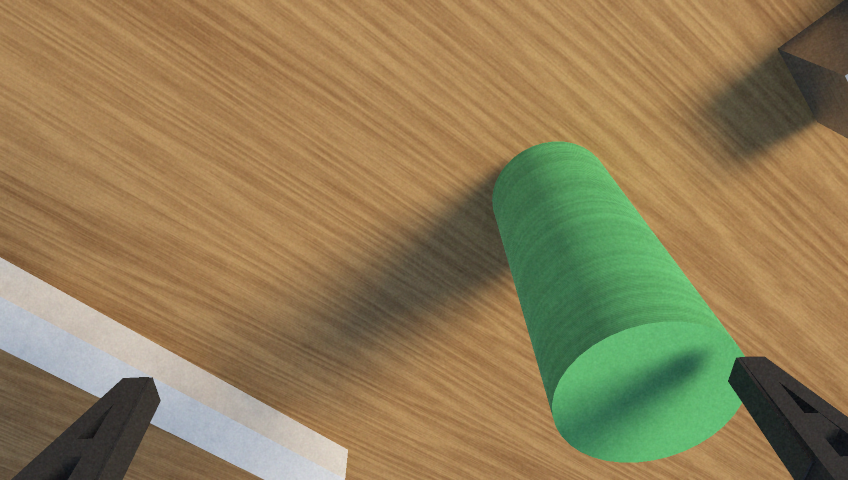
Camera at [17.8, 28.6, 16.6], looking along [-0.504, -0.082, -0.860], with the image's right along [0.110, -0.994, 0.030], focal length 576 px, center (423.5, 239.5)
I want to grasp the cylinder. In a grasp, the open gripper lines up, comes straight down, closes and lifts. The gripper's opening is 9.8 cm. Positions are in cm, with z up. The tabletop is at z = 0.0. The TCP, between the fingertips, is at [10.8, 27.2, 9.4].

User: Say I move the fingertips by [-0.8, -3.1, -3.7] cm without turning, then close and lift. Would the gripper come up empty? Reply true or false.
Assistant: false

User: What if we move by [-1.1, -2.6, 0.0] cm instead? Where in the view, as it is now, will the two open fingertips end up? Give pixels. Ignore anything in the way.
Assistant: [310, 440] and [842, 421]

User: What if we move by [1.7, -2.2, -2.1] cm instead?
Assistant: [309, 246] and [823, 231]

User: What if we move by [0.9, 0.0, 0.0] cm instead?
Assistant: [149, 346] and [753, 326]
